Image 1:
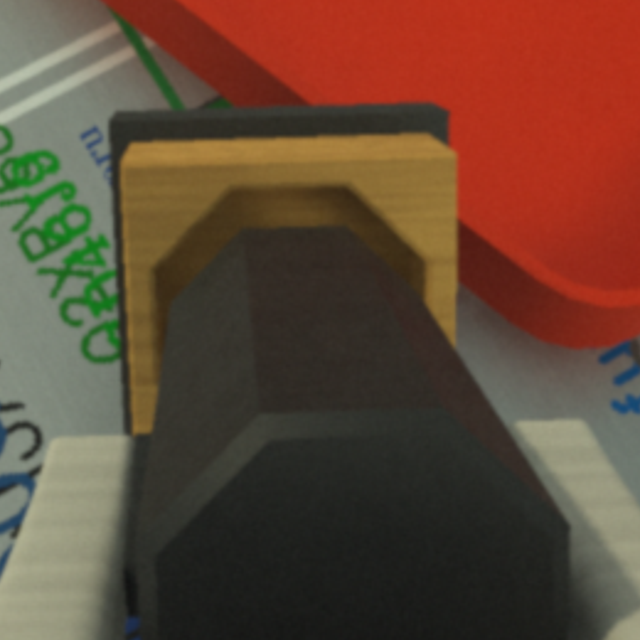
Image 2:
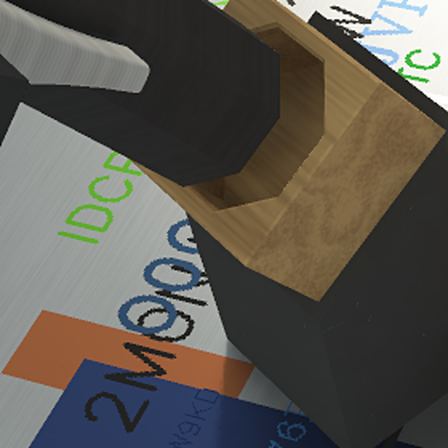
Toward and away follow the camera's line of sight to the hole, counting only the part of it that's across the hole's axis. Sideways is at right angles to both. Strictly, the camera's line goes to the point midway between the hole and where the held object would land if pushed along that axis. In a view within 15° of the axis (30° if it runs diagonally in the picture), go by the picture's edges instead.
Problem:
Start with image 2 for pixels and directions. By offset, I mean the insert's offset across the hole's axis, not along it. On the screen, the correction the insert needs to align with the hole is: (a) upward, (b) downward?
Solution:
(a) upward

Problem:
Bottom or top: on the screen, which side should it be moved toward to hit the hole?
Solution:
top
